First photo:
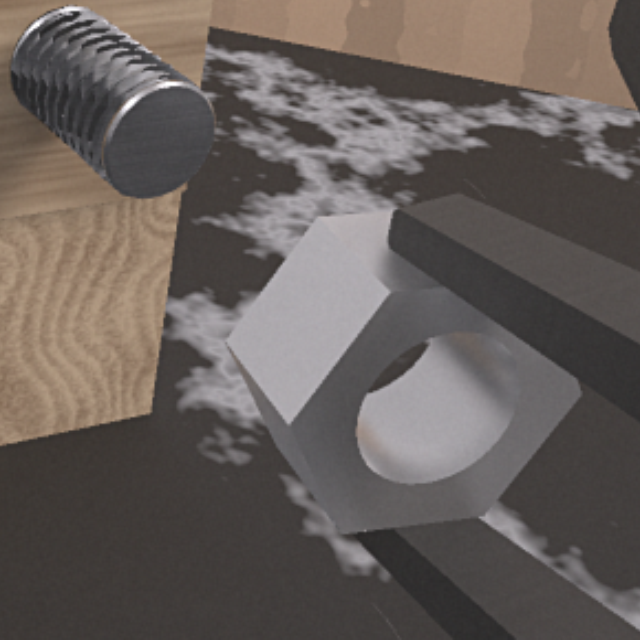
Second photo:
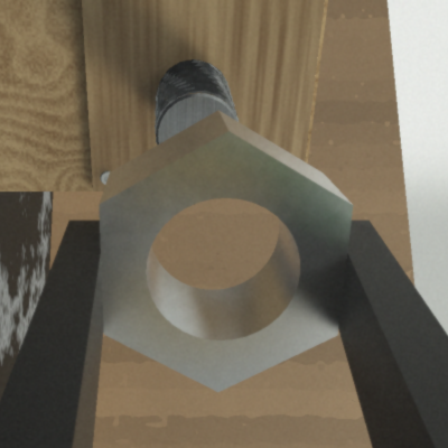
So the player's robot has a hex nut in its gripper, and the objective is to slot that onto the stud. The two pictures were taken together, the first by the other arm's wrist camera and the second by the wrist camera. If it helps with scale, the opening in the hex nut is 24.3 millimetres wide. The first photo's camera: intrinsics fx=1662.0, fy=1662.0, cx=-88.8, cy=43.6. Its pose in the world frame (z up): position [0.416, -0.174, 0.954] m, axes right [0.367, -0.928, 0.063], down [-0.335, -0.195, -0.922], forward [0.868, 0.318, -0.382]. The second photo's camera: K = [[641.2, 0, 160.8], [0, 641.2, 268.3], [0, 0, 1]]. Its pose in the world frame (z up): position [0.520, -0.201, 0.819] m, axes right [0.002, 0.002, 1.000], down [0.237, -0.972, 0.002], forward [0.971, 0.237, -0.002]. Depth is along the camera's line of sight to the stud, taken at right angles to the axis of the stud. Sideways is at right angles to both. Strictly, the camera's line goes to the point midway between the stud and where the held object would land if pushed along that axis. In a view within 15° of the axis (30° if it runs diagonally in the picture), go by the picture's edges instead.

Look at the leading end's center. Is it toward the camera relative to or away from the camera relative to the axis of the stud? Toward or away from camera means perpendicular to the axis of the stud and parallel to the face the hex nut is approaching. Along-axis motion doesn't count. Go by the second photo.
toward

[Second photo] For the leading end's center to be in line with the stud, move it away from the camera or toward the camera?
away
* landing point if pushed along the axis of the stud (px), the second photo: [198, 122]
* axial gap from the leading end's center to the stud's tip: 62.3 mm
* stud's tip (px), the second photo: [197, 135]
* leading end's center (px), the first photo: [364, 327]
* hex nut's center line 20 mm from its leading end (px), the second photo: [222, 271]
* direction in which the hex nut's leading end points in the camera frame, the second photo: [0.01, -0.38, 0.93]
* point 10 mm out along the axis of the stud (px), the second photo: [199, 148]
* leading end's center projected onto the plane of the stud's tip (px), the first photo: [144, 144]
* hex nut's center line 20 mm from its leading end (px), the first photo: [437, 407]

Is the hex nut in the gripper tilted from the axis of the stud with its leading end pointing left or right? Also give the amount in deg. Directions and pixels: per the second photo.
left, 1°

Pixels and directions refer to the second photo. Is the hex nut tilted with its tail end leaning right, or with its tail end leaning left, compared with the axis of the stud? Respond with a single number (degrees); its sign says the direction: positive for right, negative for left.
1

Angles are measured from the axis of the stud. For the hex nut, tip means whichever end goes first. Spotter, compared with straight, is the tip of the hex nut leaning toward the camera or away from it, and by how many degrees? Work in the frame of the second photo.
Away from the camera, 9°

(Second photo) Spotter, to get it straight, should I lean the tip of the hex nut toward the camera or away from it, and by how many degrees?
Toward the camera, 9°
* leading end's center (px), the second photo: [214, 230]
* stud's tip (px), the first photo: [162, 142]
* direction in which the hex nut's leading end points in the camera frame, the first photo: [-0.25, -0.39, 0.89]
